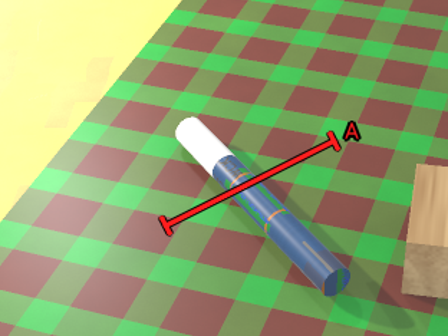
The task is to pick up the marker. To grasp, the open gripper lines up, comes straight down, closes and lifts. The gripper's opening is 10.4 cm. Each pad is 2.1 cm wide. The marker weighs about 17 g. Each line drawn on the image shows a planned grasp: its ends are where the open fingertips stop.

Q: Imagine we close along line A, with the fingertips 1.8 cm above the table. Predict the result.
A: The fingers miss it, and close on air.
